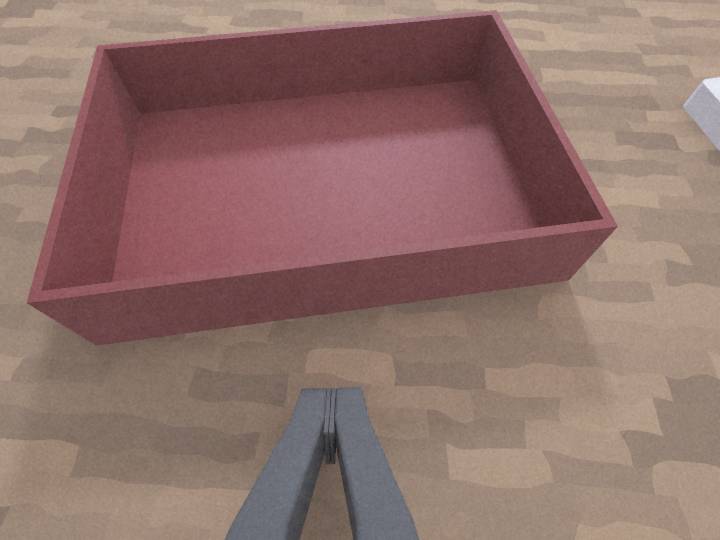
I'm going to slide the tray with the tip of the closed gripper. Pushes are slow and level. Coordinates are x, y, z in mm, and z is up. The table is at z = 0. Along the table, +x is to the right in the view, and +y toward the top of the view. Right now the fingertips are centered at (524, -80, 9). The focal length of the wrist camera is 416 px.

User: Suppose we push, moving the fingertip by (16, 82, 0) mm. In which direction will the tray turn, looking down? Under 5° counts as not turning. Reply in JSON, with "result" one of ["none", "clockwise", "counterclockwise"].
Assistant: {"result": "counterclockwise"}
